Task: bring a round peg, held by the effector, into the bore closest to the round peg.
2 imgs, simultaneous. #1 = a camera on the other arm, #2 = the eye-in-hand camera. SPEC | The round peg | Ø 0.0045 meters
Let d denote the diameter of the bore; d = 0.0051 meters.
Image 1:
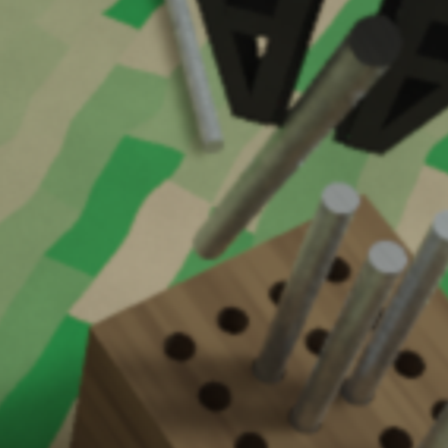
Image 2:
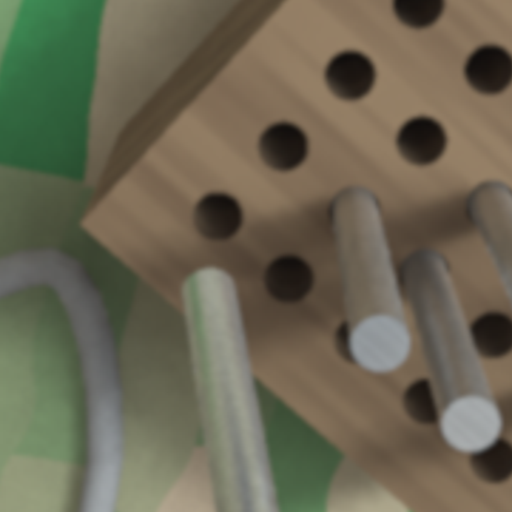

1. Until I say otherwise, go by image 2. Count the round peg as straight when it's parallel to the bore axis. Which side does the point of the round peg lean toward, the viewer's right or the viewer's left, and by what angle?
The viewer's left, 7.6°

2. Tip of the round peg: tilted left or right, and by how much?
Left by 7.6°

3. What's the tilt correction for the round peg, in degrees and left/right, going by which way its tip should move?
7.6° right

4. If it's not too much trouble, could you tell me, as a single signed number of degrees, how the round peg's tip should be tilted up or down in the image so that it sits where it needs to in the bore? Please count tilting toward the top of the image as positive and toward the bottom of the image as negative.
-19.2°
